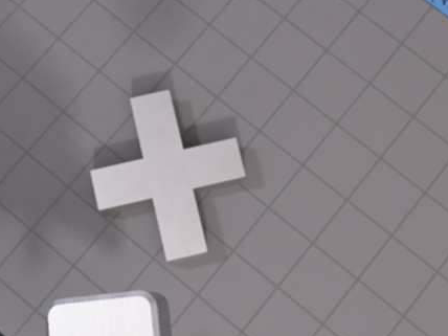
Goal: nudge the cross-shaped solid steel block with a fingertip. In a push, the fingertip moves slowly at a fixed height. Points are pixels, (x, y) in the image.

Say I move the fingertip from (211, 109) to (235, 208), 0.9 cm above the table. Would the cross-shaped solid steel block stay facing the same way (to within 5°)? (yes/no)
no
